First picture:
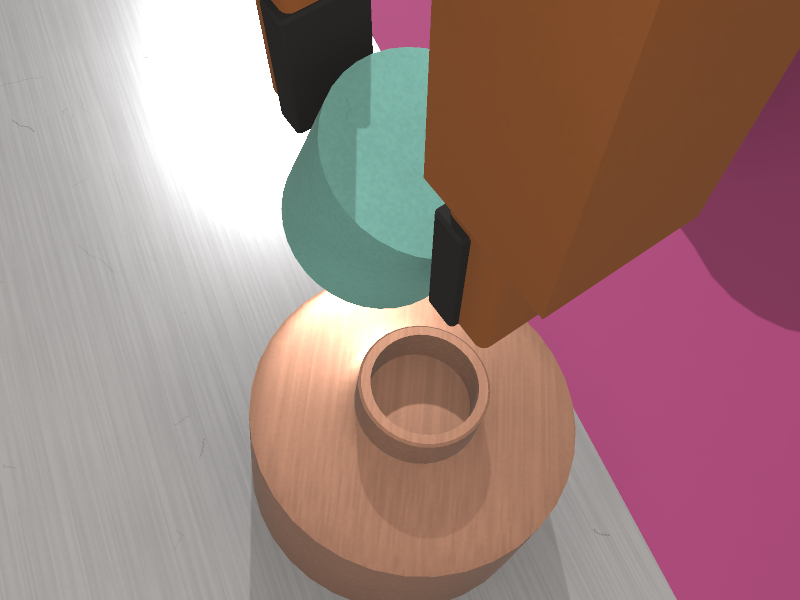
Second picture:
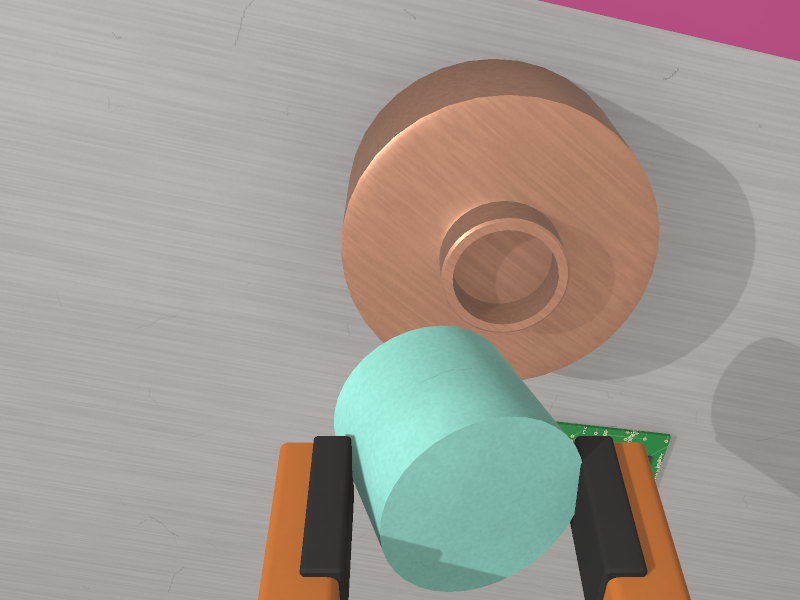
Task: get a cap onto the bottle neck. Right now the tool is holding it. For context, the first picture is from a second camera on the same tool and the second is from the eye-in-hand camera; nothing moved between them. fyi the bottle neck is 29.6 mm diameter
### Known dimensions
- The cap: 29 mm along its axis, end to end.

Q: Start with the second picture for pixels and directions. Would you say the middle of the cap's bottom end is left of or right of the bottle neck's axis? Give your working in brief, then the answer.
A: Leading end at (423, 406), bottle neck at (505, 278)
Gap along the axis ≈ 42.0 mm
Pushed straight on, it lands at (419, 299)
Its miss has a component of 88.2 px left
Scale that way ≈ 4.36 px/mm
Offset = 88.2 / 4.36 = 20.2 mm
=> Left

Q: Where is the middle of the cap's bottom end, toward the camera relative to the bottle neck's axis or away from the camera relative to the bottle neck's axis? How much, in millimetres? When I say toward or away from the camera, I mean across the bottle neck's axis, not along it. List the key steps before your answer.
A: The second picture: leading end at (423, 406), bottle neck at (505, 278)
The first picture: leading end at (375, 217), bottle neck at (425, 383)
Let g be the gap along the axis, d the offset away from the second picture's camera, and s the offset to the right in the second picture
s ≈ -20.2 mm
In the second picture it looks 20.0 mm out along the axis: 0.47 g + 0.87 d + 0.1 s = 20.0
In the first picture it looks 25.4 mm out along the axis: 0.45 g - 0.8 d - 0.4 s = 25.4
Solving: g = 42.6 mm, d = 2.3 mm
=> Away, 2.3 mm

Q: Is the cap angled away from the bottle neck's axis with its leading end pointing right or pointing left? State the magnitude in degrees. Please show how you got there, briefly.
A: Leading end at (423, 406)
20 mm back along its center line: (463, 472)
If it were straight, that would be at (426, 477)
The difference has a component of 36.6 px right
At about 5.94 px/mm, that's 36.6 / 5.94 = 6.2 mm
Its back end leans asin(6.2 / 20) = 18° that way, so its leading end points left
=> Left, 18 degrees
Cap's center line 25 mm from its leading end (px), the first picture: (420, 161)
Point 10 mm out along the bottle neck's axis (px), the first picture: (432, 362)
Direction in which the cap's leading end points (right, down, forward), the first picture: [-0.31, 0.26, 0.91]
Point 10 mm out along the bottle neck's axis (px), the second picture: (510, 299)
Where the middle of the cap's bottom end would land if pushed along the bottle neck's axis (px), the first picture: (355, 327)
